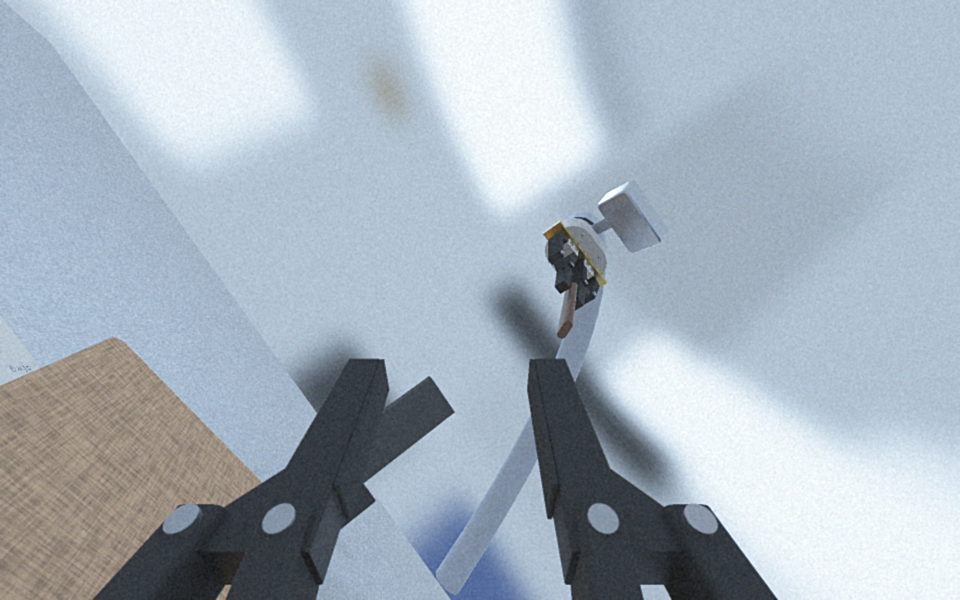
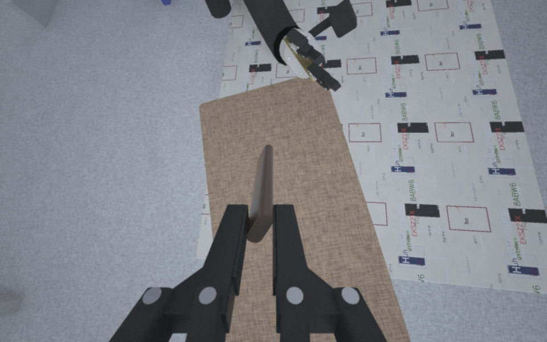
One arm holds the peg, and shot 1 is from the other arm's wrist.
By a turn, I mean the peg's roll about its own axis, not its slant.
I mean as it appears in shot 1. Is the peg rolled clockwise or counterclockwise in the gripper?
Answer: Counterclockwise
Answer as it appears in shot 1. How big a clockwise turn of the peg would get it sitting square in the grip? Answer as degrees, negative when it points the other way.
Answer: 26
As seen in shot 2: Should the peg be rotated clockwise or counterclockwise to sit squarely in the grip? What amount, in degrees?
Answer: Counterclockwise, 26 degrees
